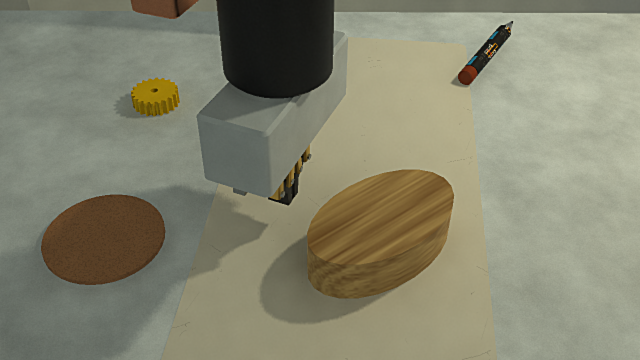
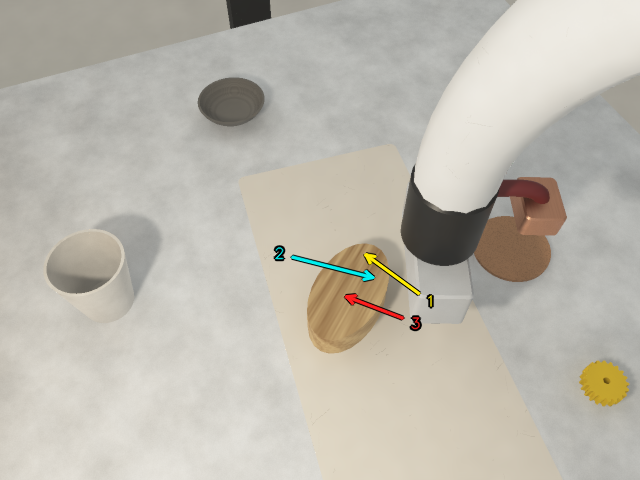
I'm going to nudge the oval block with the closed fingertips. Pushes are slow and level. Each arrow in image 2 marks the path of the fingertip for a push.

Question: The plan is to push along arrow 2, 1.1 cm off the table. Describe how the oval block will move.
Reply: It slides, and turns clockwise by about 50° (seen from above).

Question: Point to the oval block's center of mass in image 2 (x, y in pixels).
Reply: (348, 297)
